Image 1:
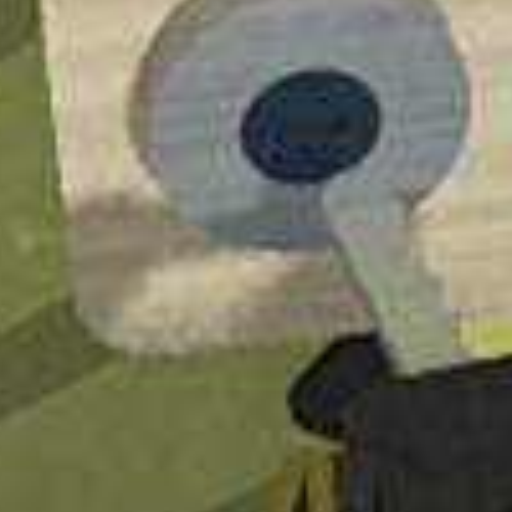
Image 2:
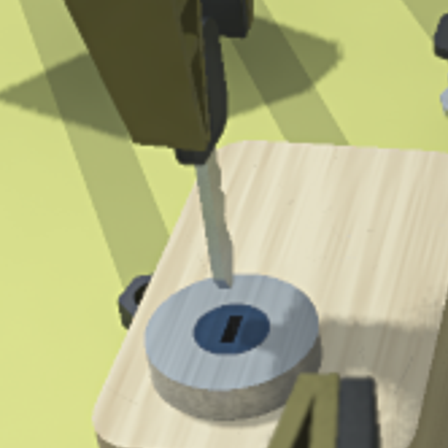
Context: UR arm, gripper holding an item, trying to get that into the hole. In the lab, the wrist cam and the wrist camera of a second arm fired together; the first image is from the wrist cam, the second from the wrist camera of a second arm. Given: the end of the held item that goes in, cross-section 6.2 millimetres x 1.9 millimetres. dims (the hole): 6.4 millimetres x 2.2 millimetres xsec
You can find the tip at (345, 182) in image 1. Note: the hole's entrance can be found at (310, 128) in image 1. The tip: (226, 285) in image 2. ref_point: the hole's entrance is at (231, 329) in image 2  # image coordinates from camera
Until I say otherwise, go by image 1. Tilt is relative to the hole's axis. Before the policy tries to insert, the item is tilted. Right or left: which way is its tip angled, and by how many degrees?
Left, 7.6 degrees

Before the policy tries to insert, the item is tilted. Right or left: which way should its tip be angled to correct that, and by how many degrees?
Right, 7.6 degrees

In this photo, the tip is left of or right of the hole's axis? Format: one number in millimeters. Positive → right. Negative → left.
1.5

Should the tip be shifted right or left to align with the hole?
left

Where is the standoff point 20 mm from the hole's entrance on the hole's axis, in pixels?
(355, 290)

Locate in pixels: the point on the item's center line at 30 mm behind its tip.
(482, 437)

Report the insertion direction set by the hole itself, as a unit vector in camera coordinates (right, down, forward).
[-0.13, -0.68, 0.72]

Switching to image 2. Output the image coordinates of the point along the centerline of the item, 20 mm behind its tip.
(209, 171)

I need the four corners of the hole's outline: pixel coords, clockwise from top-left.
(230, 315), (243, 316), (233, 343), (219, 342)

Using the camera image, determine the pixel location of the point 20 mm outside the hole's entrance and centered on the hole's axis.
(216, 229)

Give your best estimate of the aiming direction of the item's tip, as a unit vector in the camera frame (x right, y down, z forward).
[0.06, 0.86, 0.51]

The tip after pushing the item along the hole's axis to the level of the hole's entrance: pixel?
(232, 322)

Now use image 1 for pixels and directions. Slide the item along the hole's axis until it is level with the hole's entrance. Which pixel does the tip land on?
(328, 123)

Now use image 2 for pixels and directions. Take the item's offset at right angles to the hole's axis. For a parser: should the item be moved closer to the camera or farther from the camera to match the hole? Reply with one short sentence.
It should be moved closer to the camera.

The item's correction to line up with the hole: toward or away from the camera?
Toward
